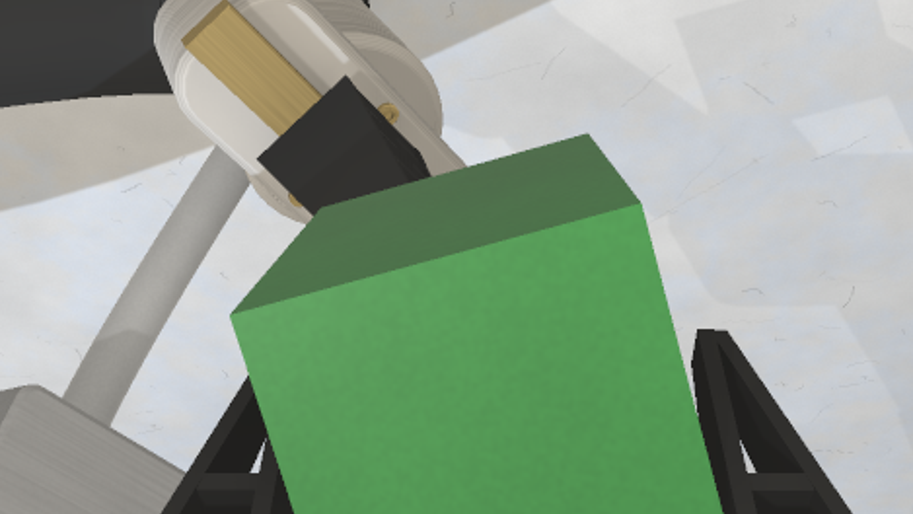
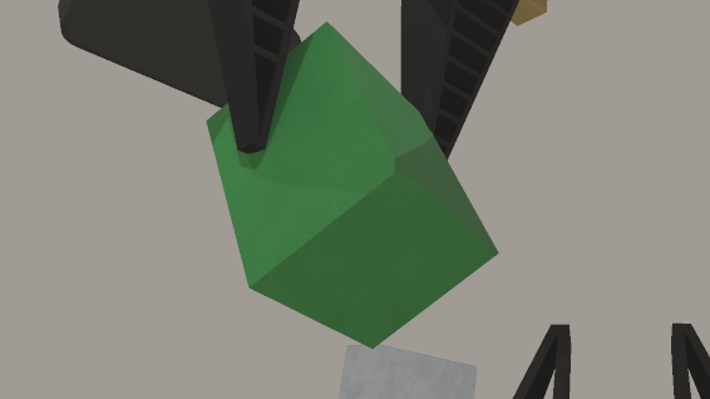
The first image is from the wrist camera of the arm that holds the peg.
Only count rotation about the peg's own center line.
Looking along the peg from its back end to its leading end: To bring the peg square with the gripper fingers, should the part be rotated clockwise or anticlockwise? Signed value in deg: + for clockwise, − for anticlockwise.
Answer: 15
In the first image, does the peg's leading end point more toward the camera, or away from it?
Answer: Away
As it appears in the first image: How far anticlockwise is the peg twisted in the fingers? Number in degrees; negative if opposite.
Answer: 15
